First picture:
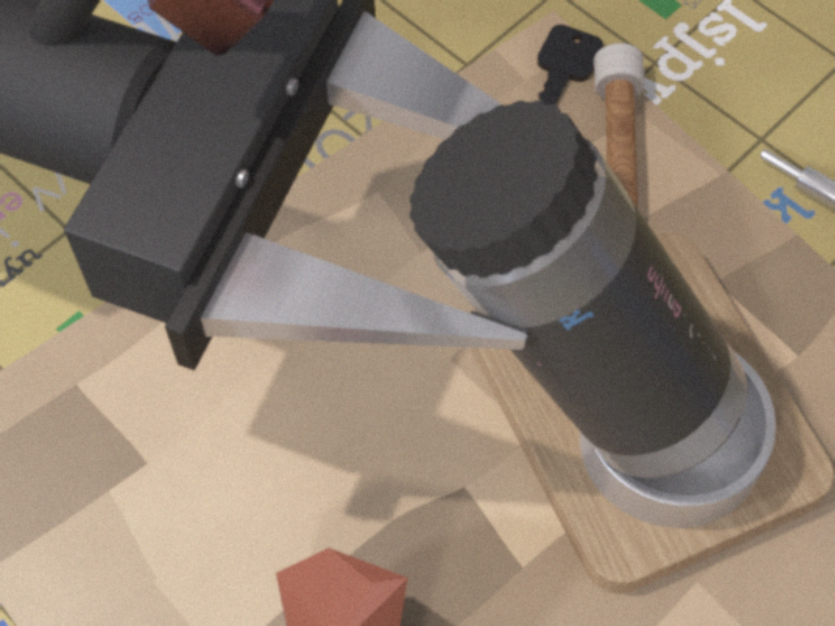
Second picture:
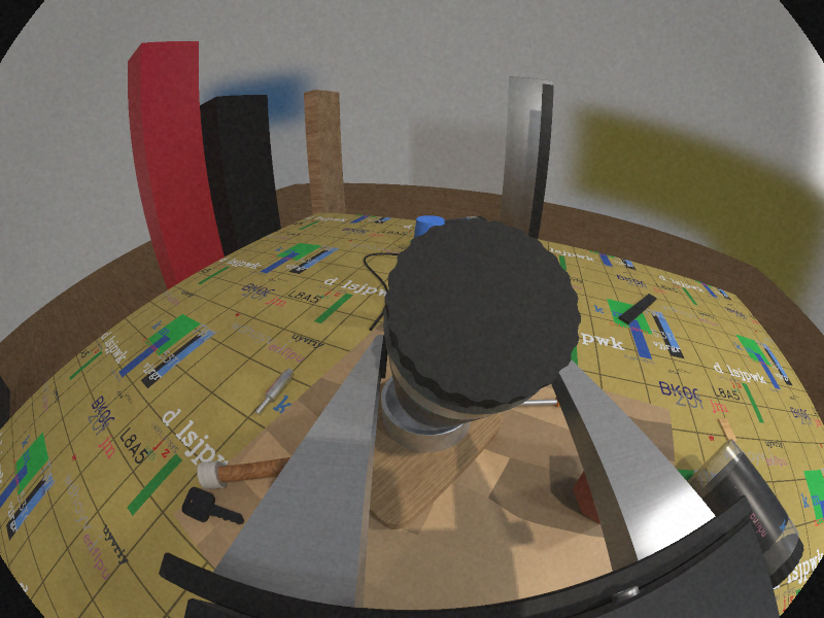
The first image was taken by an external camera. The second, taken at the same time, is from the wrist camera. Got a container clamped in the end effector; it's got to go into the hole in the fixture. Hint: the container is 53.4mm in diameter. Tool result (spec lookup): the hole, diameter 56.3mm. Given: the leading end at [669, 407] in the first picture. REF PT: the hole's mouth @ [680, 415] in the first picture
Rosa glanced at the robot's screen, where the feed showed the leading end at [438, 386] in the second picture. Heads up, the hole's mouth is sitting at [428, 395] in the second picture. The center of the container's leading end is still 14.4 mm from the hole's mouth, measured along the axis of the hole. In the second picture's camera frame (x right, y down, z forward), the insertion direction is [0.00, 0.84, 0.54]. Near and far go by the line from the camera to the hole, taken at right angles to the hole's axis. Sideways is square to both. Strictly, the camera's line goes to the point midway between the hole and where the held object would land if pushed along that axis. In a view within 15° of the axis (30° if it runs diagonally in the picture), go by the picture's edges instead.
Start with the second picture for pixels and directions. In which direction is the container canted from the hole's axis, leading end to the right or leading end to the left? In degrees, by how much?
Left, 4 degrees

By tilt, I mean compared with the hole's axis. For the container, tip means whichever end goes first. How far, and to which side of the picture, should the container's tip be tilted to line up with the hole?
4° to the right

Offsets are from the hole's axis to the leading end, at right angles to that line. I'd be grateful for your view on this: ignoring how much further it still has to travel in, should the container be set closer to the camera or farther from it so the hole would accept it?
farther

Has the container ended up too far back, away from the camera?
No

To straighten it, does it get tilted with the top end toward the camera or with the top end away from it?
Top away
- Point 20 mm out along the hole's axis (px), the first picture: [690, 389]
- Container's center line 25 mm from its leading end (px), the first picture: [637, 366]
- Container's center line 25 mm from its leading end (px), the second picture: [443, 377]
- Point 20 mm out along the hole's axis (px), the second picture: [429, 374]
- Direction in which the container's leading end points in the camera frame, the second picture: [-0.02, 0.42, 0.91]
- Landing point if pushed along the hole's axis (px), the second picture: [437, 400]
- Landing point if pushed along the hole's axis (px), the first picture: [662, 425]

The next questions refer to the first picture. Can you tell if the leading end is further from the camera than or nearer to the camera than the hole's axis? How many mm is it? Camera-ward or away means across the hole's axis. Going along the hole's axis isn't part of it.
Nearer, 6 mm

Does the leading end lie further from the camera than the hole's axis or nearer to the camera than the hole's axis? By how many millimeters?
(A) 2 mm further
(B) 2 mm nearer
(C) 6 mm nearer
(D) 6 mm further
C
